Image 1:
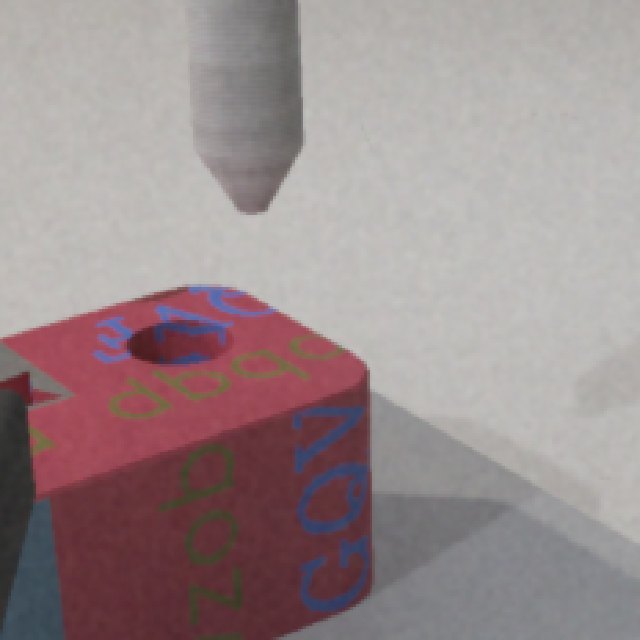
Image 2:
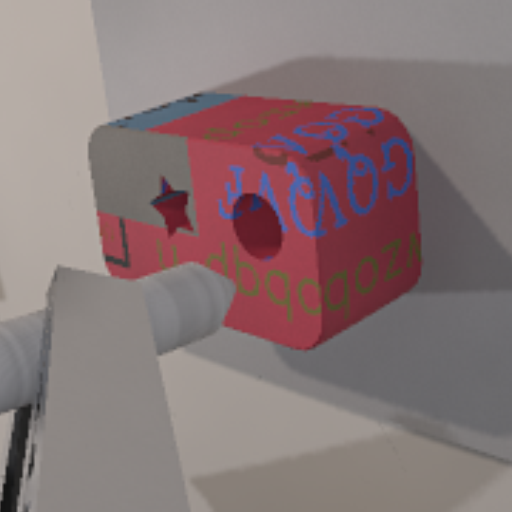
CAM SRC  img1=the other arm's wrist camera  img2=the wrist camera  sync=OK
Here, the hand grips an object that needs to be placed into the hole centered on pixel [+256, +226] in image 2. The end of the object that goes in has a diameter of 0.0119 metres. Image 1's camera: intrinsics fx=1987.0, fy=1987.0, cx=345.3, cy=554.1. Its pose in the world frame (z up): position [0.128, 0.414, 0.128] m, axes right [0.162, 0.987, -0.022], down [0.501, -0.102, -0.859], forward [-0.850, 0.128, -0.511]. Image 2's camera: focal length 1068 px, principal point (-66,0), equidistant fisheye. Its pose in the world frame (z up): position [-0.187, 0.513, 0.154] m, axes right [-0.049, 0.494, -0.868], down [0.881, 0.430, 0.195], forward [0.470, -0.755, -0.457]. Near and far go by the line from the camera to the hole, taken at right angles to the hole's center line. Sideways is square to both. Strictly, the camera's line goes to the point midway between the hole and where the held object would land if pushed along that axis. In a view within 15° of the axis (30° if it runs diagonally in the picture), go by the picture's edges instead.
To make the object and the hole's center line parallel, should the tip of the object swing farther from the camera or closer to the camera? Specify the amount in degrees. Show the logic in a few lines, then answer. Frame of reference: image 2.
If it were straight, the object would be seen about 53° from end-on
It's seen about 47° from end-on
Its back end leans 53 - 47 = 6° closer to the camera, so its tip points farther from the camera
So: 6° closer

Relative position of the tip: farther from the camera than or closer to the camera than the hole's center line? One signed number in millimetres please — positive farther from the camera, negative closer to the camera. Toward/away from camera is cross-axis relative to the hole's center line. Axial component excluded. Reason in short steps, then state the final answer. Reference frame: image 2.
Image 2: tip at (229,287), hole at (256,226)
Image 1: tip at (253,211), hole at (180,342)
Let g be the gap along the axis, d the offset away from image 2's camera, and s the offset downward in image 2
s ≈ 7.1 mm
In image 2 it looks 7.7 mm out along the axis: 0.77 g + 0.64 d - 0.02 s = 7.7
In image 1 it looks 13.6 mm out along the axis: 0.91 g - 0.35 d - 0.22 s = 13.6
Solving: g = 14.6 mm, d = -5.3 mm
So: -5.3

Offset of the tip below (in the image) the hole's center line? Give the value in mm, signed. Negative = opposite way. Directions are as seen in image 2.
7.1

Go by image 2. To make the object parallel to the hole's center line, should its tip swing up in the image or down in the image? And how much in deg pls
4° up

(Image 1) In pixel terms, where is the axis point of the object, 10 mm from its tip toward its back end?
(247,118)

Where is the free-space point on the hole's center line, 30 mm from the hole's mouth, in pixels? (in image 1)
(161,78)

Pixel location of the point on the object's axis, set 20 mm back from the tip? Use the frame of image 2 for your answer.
(134,322)

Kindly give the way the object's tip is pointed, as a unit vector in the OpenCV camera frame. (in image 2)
[0.85, -0.09, 0.52]

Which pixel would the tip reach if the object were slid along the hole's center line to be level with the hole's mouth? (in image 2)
(292,256)

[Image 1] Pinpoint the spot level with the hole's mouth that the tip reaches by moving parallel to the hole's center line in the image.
(259,335)

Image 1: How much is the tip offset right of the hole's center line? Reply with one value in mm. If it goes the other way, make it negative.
8.8

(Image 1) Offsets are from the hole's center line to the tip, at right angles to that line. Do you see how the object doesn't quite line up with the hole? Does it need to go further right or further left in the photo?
It needs to go further left.
